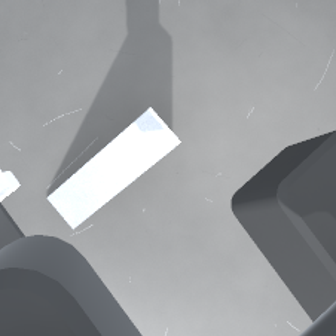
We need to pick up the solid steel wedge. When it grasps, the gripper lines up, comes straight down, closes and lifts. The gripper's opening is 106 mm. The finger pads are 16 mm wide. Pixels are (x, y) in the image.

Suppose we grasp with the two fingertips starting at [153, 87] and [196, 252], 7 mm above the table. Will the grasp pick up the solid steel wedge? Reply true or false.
true
